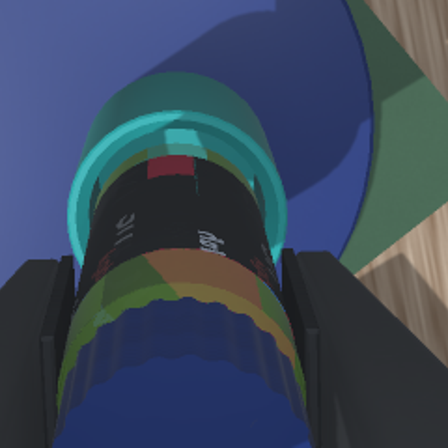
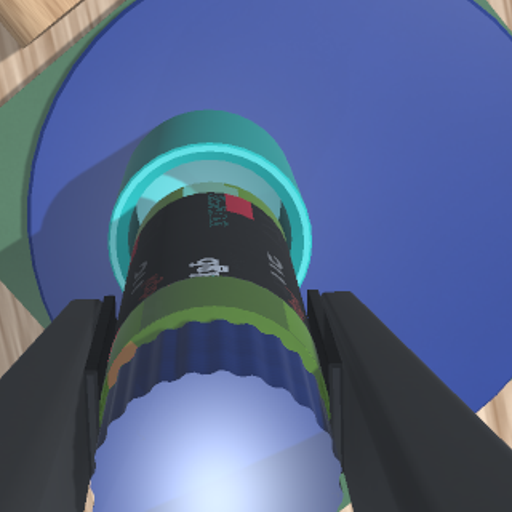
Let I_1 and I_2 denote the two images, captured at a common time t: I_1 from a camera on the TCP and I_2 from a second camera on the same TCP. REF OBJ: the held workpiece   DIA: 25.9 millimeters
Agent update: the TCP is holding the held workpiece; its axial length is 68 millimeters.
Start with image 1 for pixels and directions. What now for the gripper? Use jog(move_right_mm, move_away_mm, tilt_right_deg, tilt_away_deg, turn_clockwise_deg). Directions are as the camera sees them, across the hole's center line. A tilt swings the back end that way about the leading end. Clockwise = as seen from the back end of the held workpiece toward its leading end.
jog(0.1, 0.8, 0, 0, 0)
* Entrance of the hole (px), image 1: (177, 218)
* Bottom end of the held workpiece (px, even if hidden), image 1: (176, 219)
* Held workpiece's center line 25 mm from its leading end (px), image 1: (178, 285)
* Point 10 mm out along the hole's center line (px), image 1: (177, 242)
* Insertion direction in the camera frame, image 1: [0.01, -0.13, 0.99]
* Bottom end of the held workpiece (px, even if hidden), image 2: (210, 253)
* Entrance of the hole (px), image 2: (209, 243)
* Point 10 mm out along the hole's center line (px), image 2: (210, 263)
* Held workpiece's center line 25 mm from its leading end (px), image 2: (211, 312)
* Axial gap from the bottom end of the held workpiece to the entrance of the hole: 2.6 mm
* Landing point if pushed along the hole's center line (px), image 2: (210, 247)
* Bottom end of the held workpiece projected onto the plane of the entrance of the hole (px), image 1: (176, 214)
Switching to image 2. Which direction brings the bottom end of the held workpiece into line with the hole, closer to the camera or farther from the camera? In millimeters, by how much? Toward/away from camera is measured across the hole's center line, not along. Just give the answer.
0.8 mm closer
